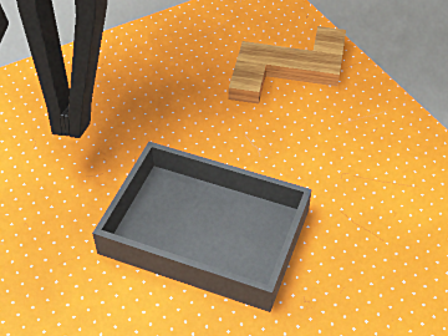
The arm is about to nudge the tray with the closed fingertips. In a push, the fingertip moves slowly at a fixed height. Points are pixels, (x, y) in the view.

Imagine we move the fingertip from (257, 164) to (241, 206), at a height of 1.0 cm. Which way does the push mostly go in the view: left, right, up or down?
down

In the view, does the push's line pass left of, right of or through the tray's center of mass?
Right of it

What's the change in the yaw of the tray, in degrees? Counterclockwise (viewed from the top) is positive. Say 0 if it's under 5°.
-11
